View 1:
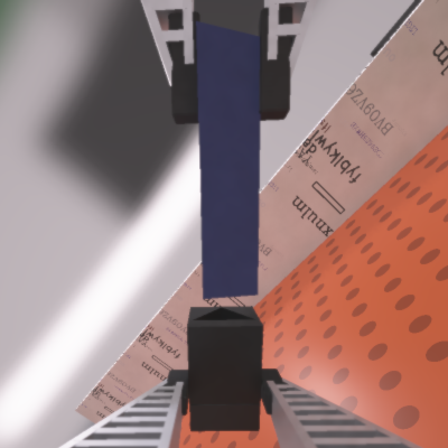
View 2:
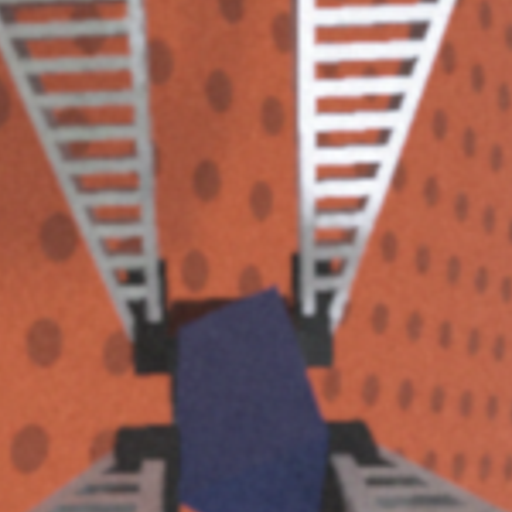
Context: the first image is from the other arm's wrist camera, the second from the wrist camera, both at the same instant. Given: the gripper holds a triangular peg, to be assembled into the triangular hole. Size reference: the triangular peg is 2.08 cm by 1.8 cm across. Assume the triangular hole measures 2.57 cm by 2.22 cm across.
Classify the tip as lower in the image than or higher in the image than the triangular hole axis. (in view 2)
Higher
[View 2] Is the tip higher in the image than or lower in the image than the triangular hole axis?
Higher
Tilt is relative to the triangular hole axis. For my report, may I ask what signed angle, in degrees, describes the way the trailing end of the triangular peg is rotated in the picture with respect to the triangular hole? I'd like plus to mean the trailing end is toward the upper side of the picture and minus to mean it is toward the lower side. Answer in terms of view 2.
-5°
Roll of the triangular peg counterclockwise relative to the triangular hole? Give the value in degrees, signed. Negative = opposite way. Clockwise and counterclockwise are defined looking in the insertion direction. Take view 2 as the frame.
23
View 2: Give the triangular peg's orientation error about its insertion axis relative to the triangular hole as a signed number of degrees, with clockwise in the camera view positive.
-23°
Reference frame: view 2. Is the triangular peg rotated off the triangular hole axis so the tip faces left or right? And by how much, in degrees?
1° left
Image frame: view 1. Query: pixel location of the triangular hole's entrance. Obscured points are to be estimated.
(223, 315)
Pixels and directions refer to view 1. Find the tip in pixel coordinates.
(223, 295)
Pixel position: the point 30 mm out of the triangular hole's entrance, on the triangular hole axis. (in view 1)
(223, 240)
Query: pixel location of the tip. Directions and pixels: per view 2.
(240, 332)
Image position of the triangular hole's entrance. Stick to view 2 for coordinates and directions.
(238, 409)
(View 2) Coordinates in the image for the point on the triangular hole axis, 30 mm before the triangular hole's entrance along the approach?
(244, 455)
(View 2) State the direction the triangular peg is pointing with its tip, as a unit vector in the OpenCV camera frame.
[-0.02, -0.29, 0.96]
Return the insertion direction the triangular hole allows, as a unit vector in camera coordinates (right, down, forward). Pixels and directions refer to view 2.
[-0.01, -0.21, 0.98]
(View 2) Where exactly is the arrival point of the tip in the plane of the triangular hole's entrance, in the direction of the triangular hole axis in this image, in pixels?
(238, 320)
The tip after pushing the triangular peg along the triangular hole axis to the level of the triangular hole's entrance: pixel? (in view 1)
(223, 328)
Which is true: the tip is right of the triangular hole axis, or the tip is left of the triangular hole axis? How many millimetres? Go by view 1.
0.2 mm right
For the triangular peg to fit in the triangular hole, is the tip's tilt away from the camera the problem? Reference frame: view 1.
No
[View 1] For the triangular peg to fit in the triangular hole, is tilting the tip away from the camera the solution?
Yes
